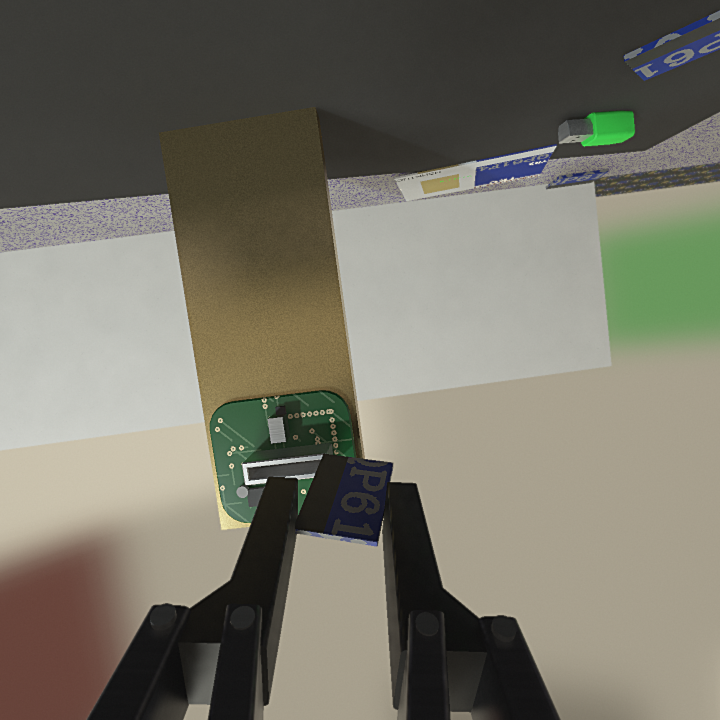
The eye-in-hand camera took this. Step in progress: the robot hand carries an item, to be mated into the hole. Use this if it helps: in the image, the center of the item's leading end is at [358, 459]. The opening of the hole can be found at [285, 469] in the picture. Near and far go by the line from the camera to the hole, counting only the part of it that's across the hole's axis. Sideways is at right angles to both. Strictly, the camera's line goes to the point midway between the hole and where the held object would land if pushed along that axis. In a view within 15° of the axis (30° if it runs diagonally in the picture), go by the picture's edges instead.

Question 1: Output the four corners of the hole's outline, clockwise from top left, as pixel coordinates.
[247, 468], [321, 459], [323, 471], [249, 479]

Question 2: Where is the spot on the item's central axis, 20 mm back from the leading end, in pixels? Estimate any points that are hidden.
[344, 504]

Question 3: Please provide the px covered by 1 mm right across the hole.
2.9

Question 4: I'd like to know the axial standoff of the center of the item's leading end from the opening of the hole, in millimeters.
2.0

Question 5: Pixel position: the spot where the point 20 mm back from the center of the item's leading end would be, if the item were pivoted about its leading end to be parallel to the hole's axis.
[353, 481]

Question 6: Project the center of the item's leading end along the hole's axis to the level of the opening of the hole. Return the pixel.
[358, 458]

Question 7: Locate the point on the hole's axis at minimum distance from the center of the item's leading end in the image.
[284, 471]

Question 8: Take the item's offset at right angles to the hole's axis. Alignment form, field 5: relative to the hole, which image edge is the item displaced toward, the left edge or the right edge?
Right edge

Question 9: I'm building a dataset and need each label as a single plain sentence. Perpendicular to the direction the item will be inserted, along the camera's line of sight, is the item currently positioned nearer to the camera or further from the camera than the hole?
It is positioned nearer to the camera.

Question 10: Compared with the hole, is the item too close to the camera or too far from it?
Too close

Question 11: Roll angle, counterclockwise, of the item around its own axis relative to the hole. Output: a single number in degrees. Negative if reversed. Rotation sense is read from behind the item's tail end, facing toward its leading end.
-10

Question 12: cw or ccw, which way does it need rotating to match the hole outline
ccw

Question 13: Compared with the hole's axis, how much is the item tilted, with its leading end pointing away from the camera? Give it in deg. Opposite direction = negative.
-25

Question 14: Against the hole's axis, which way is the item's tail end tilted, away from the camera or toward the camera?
Away
